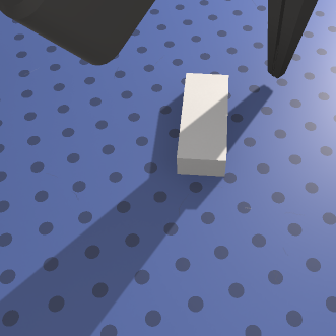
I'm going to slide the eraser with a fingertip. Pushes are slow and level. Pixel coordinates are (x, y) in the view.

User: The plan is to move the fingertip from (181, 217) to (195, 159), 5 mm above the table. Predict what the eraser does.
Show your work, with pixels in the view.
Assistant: In the view, it goes mostly up.
The center of mass is at (204, 121).
The push's line passes through the center of mass.
Pushing up, through the center of mass, slides it with almost no turn.
Answer: It slides along with almost no turn.
